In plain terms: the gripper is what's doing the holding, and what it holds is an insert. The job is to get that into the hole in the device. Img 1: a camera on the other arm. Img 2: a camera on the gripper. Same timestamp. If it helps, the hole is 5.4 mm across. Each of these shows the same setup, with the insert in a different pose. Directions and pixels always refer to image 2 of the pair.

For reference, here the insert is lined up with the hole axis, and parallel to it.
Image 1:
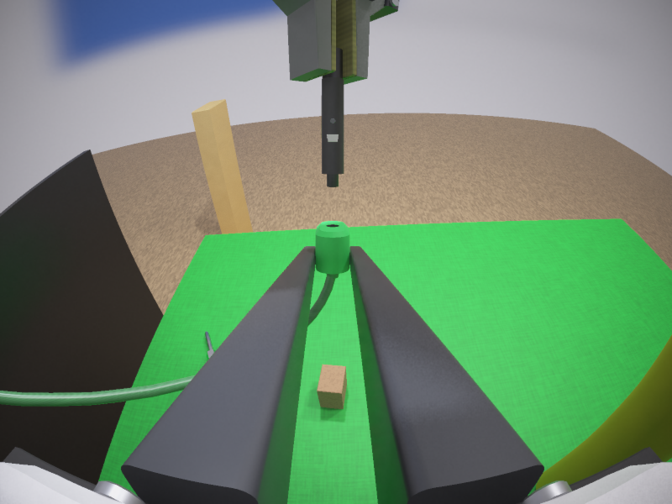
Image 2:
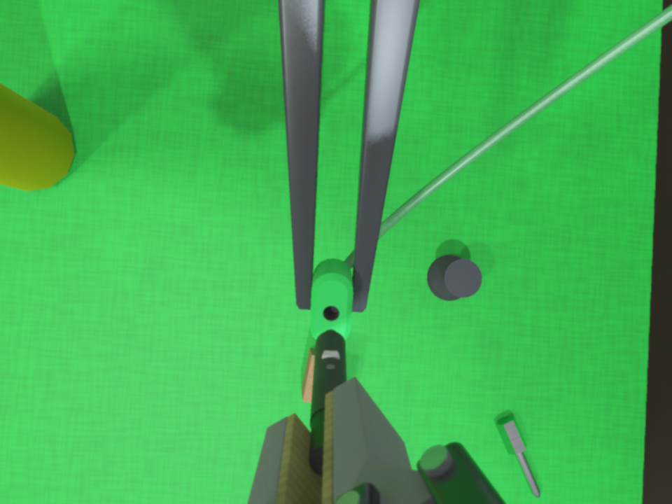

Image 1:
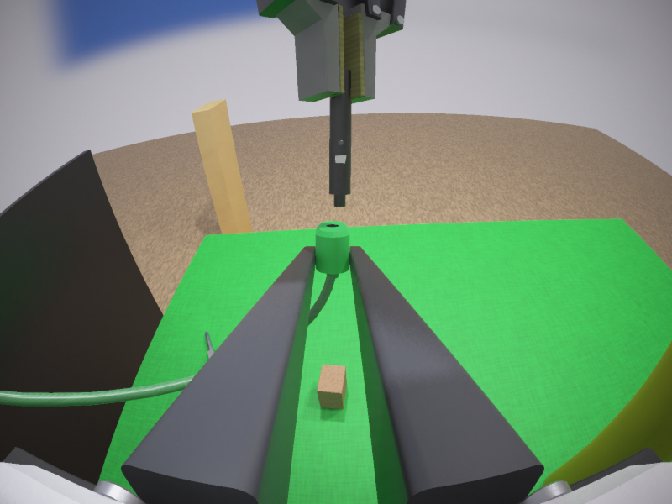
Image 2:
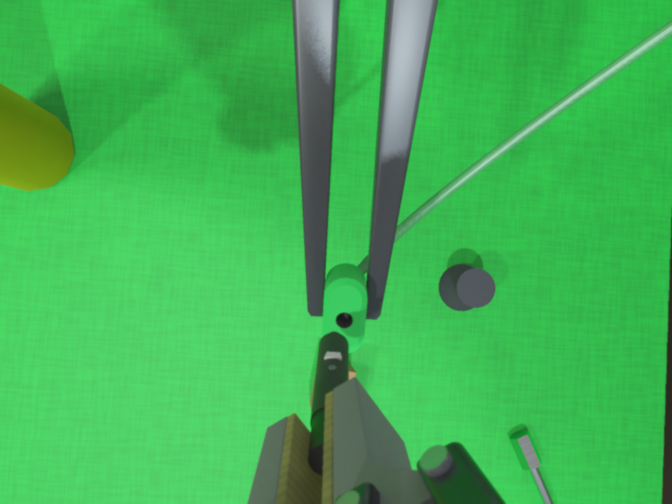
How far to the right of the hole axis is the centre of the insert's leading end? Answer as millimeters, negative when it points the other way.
-3.0
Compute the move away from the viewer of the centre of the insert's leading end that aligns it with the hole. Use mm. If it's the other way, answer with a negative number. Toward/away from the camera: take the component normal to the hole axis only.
-2.4
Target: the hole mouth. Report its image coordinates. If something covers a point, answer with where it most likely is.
(344, 320)
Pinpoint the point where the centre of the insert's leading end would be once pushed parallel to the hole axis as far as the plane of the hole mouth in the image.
(334, 327)
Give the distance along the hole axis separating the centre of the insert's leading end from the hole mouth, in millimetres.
7.6 mm

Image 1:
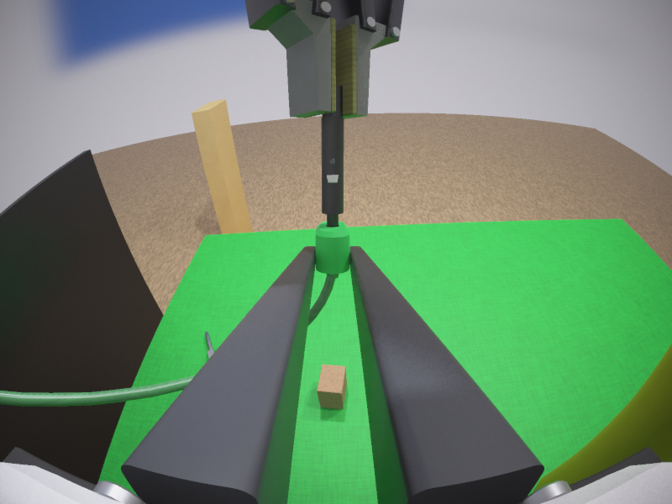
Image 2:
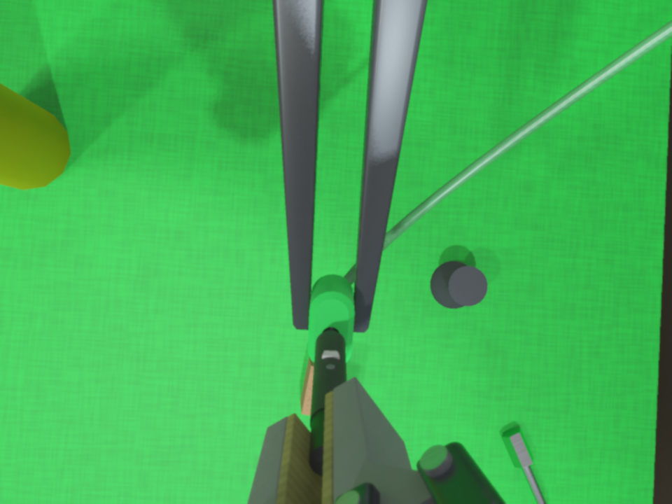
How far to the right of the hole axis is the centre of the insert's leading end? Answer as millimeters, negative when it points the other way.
0.0
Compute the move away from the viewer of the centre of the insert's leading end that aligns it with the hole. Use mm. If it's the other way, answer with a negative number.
-0.1
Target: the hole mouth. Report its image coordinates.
(330, 335)
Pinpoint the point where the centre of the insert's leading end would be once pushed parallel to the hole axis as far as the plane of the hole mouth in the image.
(330, 335)
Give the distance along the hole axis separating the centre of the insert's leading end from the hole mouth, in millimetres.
0.2 mm

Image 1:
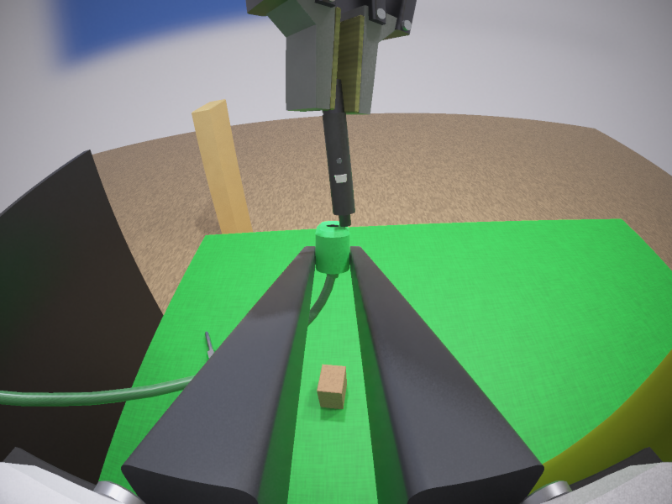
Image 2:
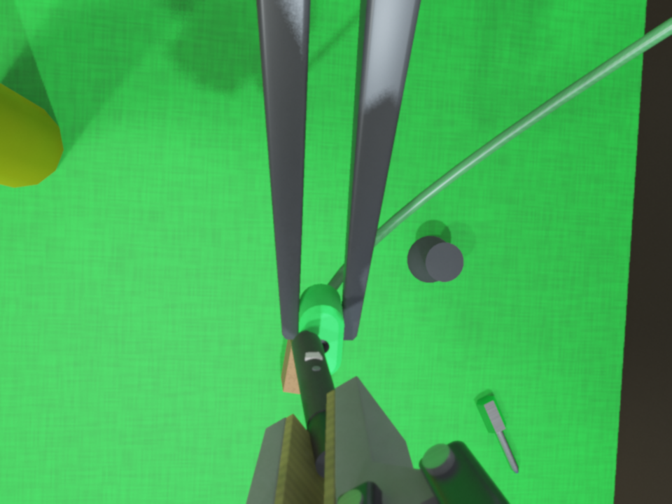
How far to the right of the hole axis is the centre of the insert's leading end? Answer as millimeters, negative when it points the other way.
-4.7
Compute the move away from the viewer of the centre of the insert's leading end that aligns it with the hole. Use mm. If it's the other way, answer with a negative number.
4.4
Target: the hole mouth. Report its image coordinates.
(320, 347)
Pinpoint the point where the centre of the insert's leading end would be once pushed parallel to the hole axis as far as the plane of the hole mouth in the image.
(304, 335)
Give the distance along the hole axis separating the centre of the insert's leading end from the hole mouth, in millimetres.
1.0 mm

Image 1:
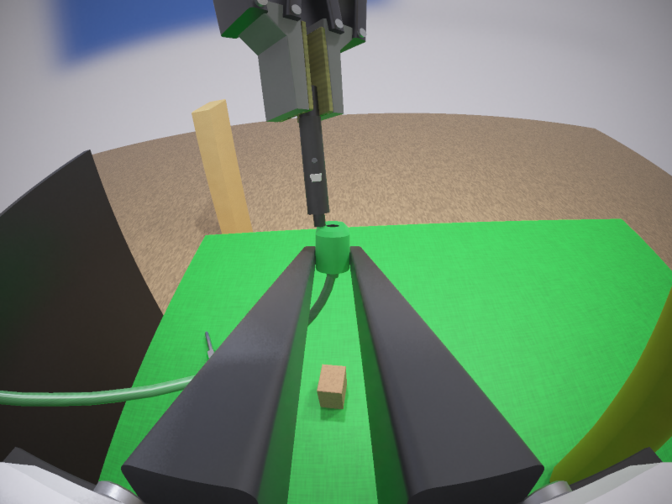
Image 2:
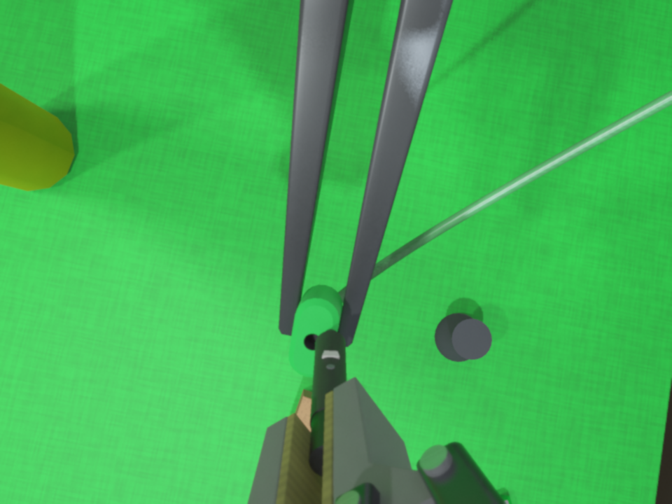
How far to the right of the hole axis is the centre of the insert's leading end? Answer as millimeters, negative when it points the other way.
4.8
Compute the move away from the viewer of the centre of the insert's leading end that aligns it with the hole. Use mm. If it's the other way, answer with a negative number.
3.6
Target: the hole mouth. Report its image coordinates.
(312, 342)
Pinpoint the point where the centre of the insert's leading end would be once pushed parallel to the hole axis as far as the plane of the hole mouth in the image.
(330, 335)
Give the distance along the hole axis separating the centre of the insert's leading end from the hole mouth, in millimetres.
0.4 mm

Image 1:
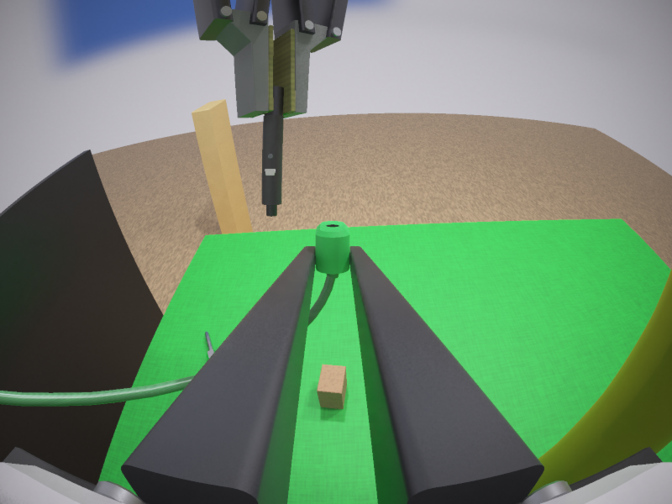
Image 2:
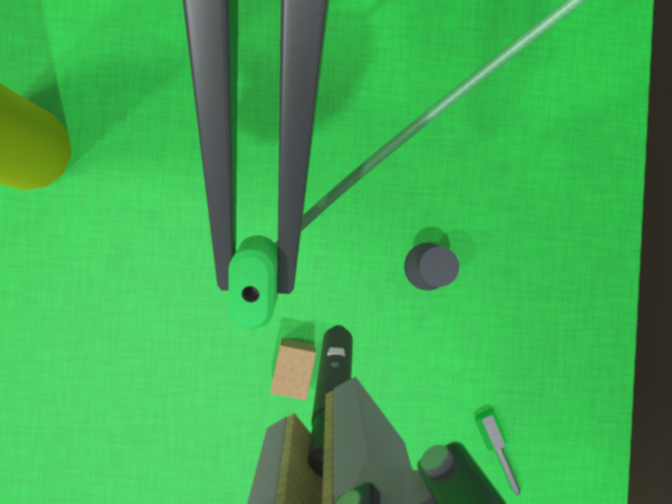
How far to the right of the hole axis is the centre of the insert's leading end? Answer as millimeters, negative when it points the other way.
27.7
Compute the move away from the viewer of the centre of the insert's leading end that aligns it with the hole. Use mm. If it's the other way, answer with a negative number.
-5.3
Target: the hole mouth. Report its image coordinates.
(250, 294)
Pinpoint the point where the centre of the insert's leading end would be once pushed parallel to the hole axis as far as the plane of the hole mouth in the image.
(338, 327)
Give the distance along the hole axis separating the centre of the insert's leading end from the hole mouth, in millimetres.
2.7 mm
